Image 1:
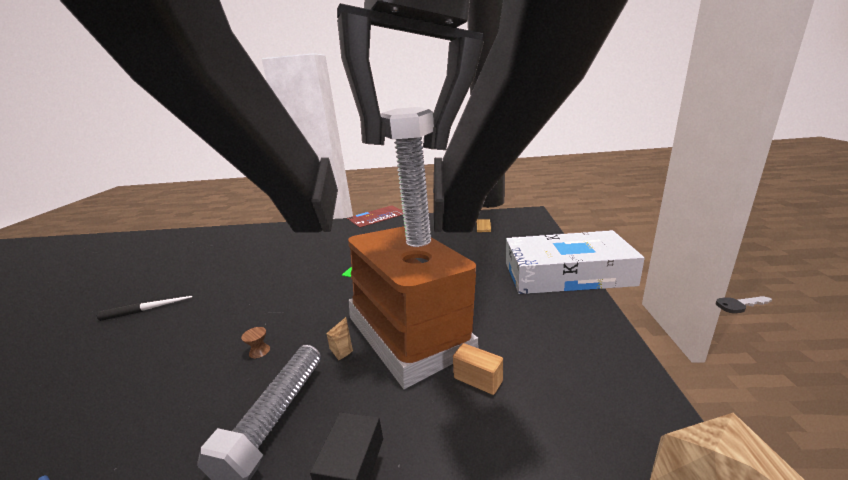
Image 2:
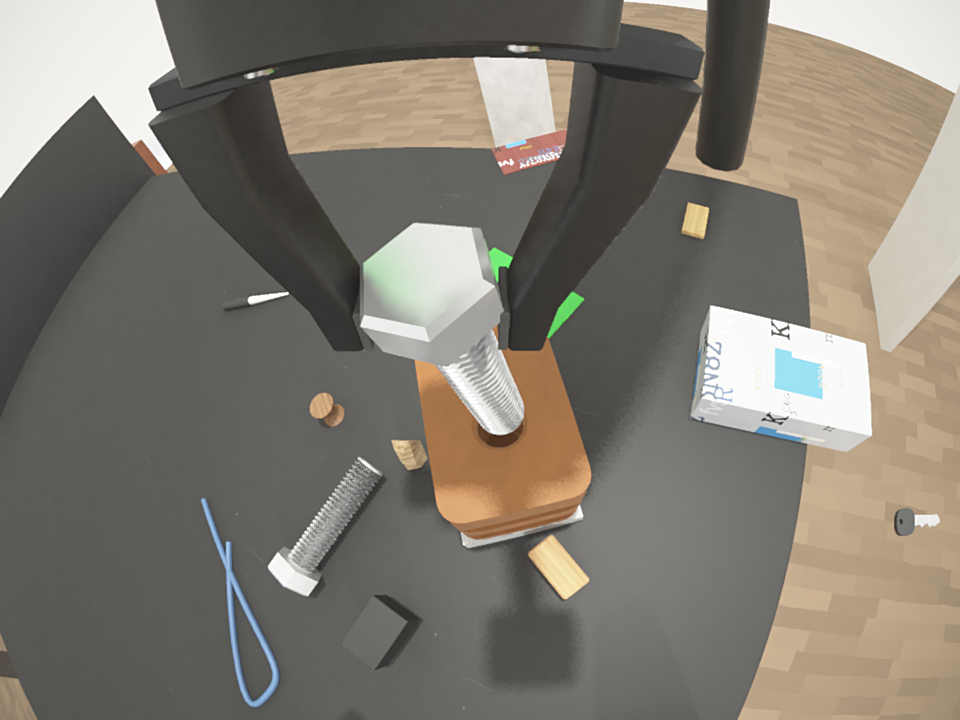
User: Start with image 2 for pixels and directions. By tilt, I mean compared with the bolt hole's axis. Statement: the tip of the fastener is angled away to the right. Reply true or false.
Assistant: true
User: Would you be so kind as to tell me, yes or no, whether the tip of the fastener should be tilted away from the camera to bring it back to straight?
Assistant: No
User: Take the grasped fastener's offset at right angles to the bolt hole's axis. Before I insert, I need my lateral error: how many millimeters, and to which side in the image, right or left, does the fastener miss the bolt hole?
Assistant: 2 mm, right
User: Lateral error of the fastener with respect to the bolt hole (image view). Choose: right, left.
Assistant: Right
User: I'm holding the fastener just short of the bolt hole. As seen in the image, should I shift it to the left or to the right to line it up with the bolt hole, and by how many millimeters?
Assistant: To the left, 2 mm
